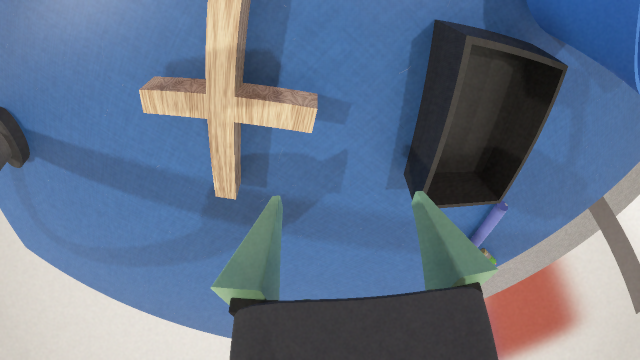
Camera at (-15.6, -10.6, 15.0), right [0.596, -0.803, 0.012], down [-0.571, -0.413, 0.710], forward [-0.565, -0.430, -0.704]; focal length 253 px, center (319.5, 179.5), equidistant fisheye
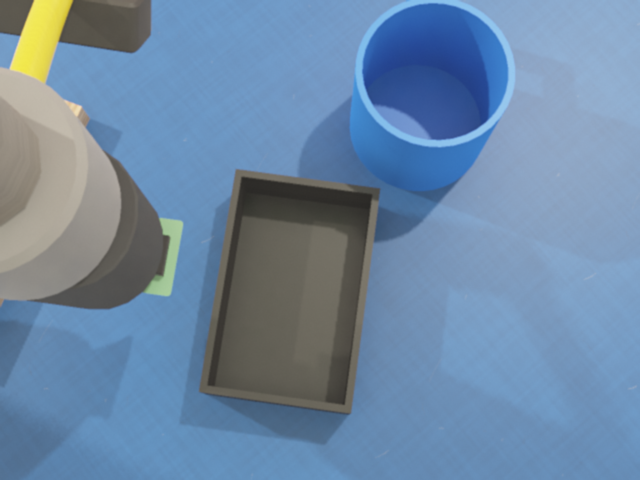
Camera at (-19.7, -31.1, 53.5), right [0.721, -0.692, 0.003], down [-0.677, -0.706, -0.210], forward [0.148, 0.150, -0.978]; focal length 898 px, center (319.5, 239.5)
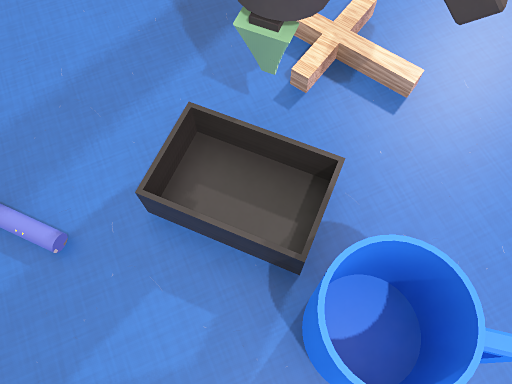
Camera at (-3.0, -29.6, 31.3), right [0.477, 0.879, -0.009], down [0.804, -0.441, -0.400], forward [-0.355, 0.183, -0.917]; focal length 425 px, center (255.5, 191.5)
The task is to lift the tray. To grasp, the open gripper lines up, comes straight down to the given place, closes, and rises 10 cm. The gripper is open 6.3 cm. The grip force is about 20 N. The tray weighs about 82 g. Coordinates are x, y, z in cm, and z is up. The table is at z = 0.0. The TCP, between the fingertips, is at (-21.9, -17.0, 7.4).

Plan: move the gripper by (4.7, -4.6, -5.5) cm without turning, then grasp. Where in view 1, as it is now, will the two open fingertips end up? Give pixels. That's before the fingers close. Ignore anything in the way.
(394, 120) and (478, 123)

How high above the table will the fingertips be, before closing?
1.9 cm

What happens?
It's held firmly, and lifts cleanly.

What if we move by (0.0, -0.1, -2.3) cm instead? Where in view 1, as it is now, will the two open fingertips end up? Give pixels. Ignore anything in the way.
(288, 169) and (403, 166)

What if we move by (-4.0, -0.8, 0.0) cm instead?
(260, 241) and (367, 239)
